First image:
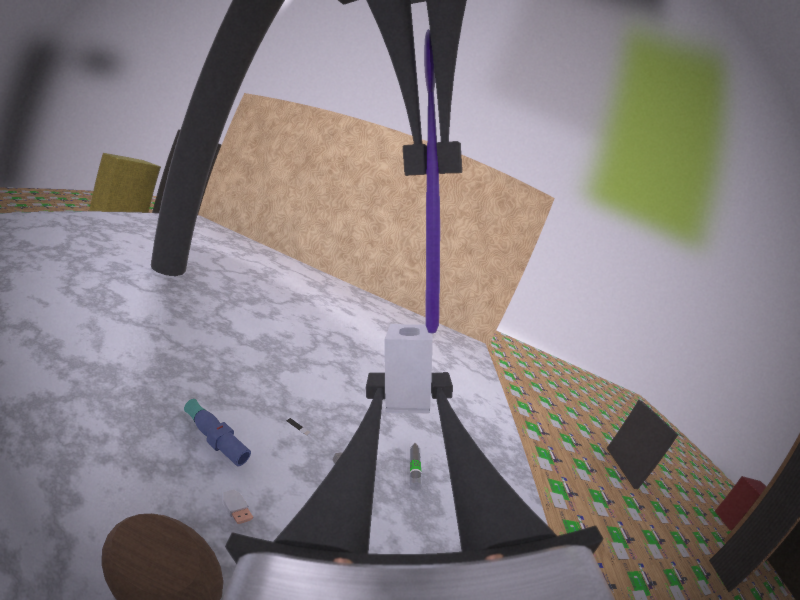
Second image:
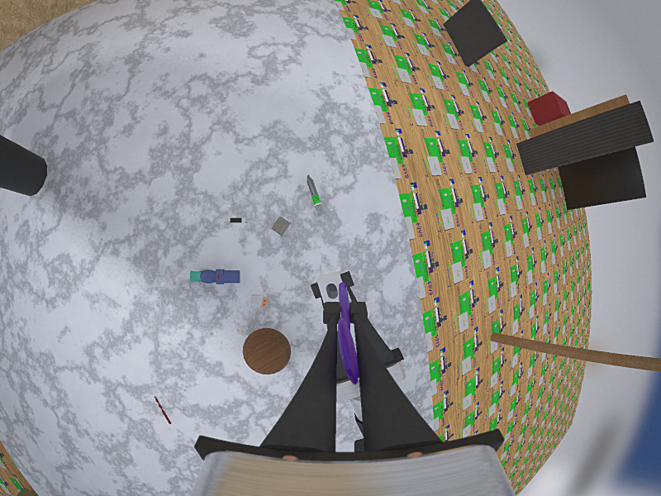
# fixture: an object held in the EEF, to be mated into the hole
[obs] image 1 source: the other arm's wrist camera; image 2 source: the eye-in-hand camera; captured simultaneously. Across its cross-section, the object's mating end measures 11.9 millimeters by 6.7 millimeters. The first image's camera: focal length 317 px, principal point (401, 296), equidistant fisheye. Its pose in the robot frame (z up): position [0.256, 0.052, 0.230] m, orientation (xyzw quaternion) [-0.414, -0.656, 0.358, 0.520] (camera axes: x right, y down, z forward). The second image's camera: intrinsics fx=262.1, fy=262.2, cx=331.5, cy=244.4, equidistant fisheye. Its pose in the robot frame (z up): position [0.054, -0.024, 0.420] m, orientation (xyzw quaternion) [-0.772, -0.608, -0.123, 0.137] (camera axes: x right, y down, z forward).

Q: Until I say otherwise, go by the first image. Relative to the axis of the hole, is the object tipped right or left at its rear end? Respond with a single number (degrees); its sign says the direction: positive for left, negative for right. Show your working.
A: Leading end at (432, 331)
50 mm back along its center line: (433, 230)
If it were straight, that would be at (433, 230)
The difference has a component of 0.8 px left
At about 2.09 px/mm, that's 0.8 / 2.09 = 0.4 mm
Its rear end leans asin(0.4 / 50) = 0° that way
Answer: 0

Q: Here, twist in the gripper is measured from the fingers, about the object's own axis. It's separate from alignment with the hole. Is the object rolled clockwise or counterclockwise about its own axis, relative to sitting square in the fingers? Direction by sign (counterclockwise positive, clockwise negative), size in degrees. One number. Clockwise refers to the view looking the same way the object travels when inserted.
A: 15

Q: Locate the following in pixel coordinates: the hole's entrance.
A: (409, 331)

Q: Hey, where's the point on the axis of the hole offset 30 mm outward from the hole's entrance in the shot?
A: (410, 271)

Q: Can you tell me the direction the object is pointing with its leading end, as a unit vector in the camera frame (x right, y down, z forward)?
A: [0.00, 0.98, 0.17]

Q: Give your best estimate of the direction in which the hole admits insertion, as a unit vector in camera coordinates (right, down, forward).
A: [0.00, 0.99, 0.17]

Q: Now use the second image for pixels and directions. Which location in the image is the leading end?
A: (343, 287)

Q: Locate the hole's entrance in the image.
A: (332, 291)

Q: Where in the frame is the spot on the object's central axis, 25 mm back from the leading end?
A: (343, 293)

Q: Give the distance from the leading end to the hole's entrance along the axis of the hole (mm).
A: 0.2

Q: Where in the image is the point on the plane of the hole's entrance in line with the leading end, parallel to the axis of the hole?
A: (343, 287)

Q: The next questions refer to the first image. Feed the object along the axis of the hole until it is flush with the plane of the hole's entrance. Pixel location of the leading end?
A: (432, 331)

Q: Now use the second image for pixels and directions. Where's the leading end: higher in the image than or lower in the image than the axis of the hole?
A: Higher
